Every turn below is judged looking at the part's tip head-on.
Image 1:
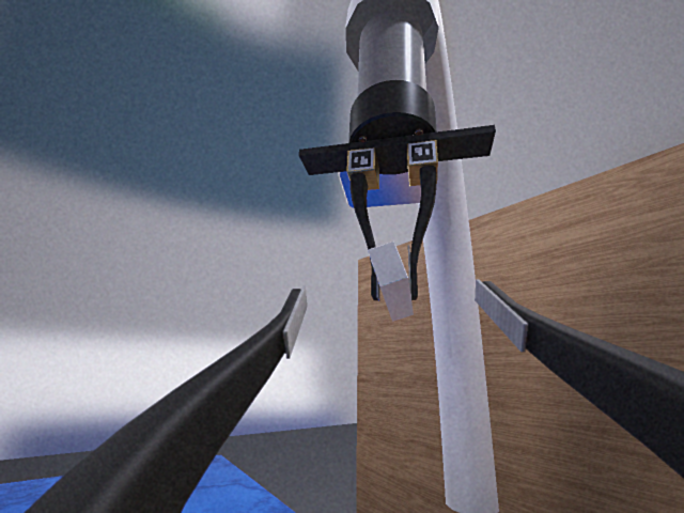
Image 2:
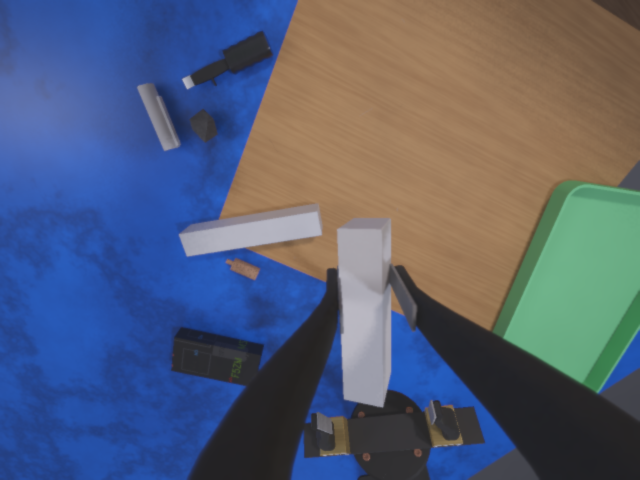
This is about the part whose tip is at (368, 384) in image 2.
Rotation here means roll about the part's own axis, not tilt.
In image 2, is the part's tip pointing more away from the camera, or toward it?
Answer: away
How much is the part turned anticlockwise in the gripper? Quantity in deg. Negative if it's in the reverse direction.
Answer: 18
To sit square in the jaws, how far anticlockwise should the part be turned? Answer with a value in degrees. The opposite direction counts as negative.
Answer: -18
